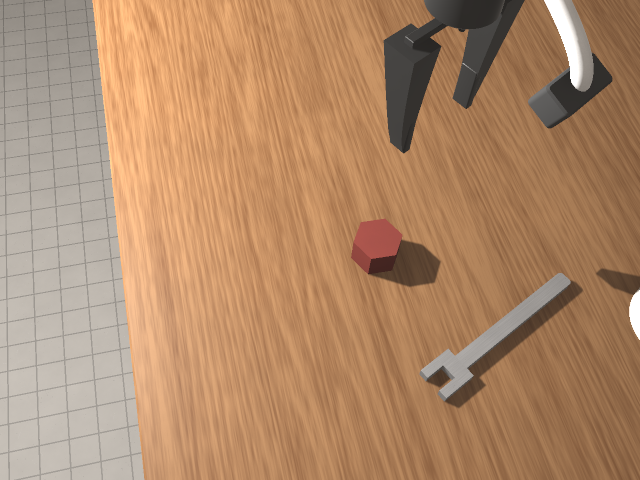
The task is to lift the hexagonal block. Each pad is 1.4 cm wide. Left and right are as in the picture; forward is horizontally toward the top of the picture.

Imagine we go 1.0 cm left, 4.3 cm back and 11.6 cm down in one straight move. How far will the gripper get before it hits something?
About 10.3 cm
